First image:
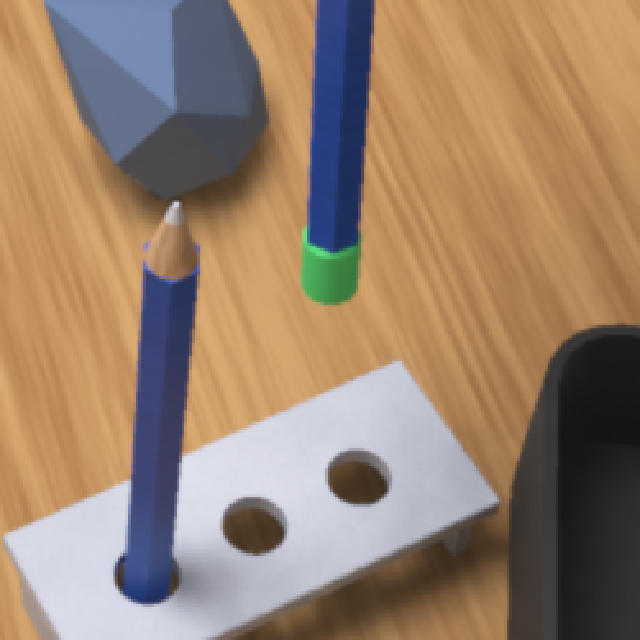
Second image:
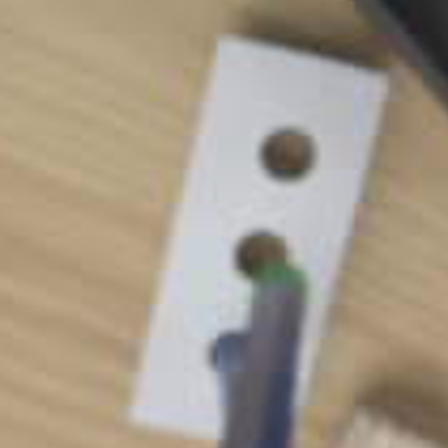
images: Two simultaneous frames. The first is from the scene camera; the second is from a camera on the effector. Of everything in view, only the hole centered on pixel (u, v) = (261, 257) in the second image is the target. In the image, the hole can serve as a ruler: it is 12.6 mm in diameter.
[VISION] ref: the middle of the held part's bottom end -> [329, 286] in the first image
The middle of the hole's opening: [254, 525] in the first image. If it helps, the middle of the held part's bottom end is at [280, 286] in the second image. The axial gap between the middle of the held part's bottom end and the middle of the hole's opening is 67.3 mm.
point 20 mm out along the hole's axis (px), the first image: [262, 470]
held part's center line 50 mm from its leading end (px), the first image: [341, 74]
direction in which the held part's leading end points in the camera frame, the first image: [0.04, 0.68, 0.73]
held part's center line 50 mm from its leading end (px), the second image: [266, 372]
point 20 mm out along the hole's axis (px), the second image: [267, 280]
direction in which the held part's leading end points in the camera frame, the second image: [0.07, -0.38, 0.92]
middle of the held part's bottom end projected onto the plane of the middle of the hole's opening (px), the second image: [258, 206]
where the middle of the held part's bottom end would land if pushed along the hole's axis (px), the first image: [294, 489]
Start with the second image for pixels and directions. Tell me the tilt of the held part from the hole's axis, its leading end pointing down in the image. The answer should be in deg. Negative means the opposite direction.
1
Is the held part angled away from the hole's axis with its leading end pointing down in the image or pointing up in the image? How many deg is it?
down, 1°
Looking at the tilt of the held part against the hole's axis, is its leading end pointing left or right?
right
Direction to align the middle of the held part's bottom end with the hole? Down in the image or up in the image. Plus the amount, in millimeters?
down, 11.2 mm
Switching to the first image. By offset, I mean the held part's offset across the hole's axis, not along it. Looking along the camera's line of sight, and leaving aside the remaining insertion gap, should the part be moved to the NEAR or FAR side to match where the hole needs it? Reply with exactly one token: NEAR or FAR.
NEAR
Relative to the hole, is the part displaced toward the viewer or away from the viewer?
Away from the viewer
